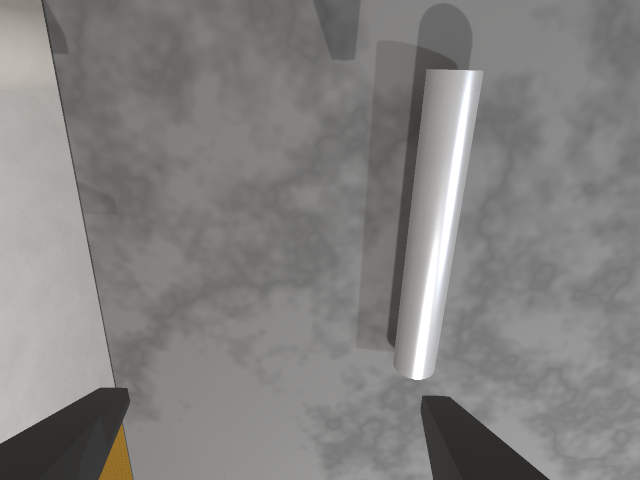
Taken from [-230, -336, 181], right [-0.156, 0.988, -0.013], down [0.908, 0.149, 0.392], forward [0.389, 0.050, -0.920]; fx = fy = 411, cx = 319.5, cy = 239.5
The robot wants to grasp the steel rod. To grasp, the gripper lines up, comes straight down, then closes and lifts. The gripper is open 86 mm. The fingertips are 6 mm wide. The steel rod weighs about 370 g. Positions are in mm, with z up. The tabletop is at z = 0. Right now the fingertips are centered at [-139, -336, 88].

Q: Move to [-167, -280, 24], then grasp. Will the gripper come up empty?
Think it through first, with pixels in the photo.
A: Open fingertips: [331, 246] and [537, 251]
Their height above the table: 24 mm
Way in: clear.
Between the pads: nothing. They close 3 mm short of it.
Answer: Yes

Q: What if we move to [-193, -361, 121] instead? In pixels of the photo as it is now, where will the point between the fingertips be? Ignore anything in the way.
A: [138, 280]

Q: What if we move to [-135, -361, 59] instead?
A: [215, 336]
